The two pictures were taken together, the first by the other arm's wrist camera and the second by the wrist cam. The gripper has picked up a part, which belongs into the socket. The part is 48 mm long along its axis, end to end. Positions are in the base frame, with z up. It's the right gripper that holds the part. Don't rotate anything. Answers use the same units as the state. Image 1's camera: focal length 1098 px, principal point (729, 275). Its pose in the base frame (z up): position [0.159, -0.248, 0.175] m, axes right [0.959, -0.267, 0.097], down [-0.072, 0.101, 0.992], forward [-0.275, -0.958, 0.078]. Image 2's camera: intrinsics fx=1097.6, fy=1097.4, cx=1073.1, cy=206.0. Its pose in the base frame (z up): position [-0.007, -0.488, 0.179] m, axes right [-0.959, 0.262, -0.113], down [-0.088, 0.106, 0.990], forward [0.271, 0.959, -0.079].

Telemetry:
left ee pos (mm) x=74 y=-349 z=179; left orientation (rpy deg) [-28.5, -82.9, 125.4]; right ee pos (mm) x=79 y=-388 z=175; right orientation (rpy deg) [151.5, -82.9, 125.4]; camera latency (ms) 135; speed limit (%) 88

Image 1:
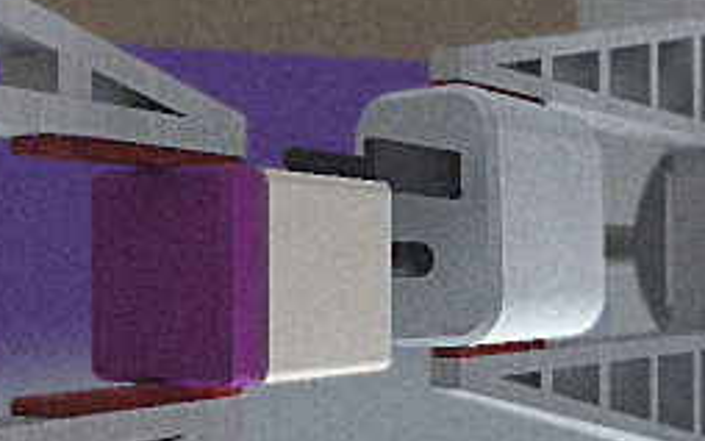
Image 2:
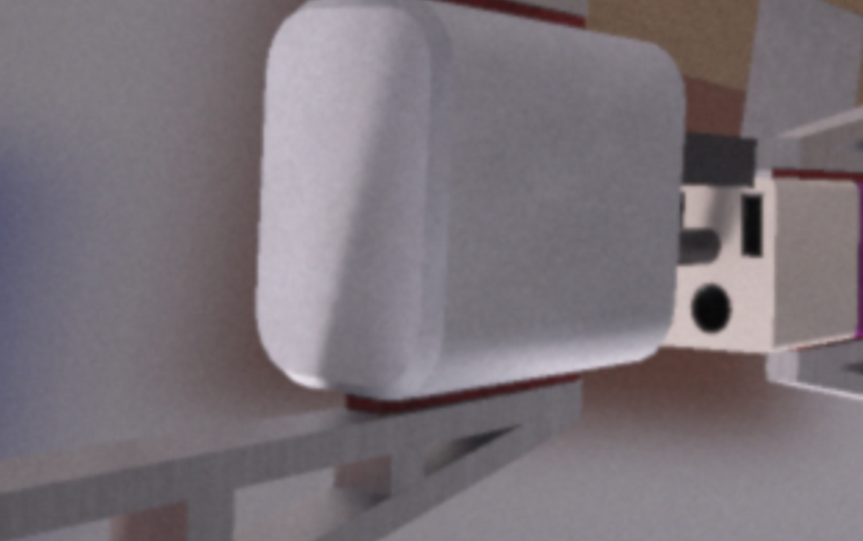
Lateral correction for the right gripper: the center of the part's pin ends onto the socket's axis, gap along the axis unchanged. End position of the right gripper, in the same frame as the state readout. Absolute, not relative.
x=79 y=-387 z=183
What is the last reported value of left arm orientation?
[-28.5, -82.9, 125.4]
